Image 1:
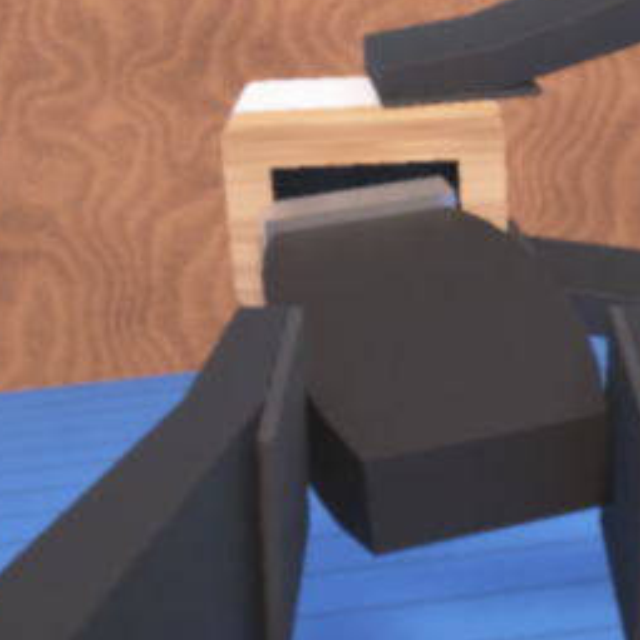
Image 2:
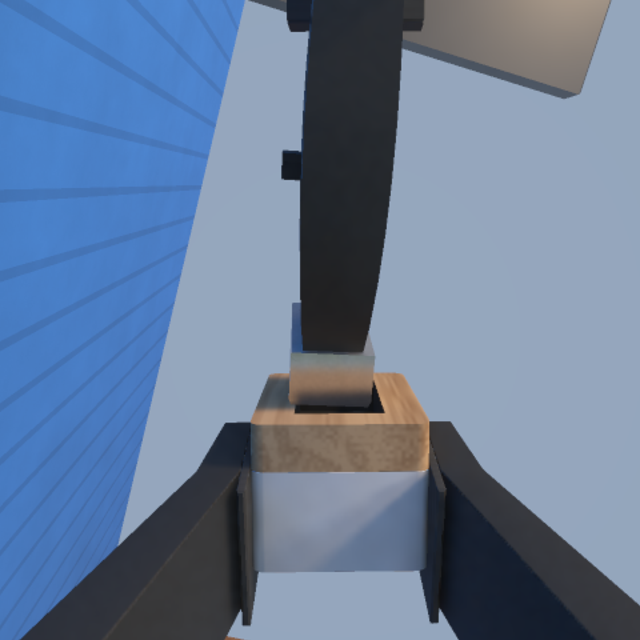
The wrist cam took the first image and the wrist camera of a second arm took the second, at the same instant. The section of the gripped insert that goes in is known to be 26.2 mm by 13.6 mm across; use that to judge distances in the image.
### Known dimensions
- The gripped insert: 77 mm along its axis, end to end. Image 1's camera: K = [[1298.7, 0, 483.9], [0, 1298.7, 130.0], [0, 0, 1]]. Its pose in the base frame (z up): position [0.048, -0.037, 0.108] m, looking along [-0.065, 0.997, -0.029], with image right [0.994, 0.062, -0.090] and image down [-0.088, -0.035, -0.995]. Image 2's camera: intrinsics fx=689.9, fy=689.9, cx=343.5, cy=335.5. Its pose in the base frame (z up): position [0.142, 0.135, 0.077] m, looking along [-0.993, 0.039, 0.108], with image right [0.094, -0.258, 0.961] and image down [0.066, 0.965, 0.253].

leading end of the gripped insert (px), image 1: [355, 233]
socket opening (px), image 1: [367, 211]
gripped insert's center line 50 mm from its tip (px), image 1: [428, 366]
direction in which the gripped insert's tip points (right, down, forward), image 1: [-0.25, -0.21, 0.94]
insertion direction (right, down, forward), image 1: [-0.04, -0.29, 0.96]
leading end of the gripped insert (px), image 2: [326, 375]
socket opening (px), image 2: [338, 394]
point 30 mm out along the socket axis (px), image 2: [338, 228]
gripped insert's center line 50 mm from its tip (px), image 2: [346, 87]
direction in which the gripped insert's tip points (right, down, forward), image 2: [-0.07, 0.93, 0.35]
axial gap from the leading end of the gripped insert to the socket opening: 3.2 mm
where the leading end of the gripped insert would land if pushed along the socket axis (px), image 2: [326, 392]
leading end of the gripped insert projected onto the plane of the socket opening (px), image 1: [356, 225]

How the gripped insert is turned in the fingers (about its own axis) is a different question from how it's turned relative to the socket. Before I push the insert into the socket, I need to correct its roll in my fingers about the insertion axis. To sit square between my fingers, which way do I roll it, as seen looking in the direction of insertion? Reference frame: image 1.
Clockwise

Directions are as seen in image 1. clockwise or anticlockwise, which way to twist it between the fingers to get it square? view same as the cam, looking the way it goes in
clockwise

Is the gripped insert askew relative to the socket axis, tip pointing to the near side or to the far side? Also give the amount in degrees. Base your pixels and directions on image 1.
far side, 6.1°

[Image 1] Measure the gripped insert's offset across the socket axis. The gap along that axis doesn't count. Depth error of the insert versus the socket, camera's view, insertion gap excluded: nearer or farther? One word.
farther

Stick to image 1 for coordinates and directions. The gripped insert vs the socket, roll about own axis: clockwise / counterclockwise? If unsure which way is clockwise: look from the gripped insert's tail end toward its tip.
counterclockwise

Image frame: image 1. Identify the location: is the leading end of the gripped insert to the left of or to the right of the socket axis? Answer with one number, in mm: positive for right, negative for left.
-1.3

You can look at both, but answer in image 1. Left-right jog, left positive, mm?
-1.3 mm

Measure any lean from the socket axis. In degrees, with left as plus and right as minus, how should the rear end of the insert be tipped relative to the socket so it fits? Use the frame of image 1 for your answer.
+11.5°

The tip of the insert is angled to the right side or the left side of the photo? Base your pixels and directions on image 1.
It is angled to the left side.
